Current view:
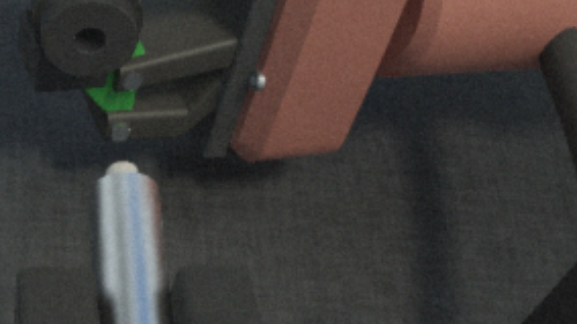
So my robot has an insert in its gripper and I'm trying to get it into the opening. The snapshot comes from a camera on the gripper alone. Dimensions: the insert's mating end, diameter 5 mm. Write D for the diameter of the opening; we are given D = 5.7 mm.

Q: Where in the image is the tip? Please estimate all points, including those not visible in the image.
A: (121, 171)
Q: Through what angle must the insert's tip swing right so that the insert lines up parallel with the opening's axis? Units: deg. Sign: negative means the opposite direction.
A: -2
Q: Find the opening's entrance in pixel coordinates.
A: (90, 40)
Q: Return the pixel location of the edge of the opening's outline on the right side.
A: (105, 38)
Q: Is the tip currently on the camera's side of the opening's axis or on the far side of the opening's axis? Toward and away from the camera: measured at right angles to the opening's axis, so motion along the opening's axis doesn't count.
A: far side
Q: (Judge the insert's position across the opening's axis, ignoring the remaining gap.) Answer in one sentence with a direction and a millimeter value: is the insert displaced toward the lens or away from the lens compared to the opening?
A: It is displaced 4 mm away from the lens.
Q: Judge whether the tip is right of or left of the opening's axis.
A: right
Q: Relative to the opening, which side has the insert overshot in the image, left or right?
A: Right
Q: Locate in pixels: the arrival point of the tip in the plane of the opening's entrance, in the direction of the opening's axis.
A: (105, 55)
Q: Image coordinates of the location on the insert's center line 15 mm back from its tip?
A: (128, 249)
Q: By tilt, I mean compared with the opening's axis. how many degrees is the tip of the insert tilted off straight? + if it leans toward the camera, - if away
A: +3°
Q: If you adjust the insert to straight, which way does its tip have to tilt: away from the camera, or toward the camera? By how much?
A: Away from the camera, 3 degrees
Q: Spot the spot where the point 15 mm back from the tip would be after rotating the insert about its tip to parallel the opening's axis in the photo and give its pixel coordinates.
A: (131, 245)
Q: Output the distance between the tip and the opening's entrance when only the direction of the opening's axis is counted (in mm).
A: 30
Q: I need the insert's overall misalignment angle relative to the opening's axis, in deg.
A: 4
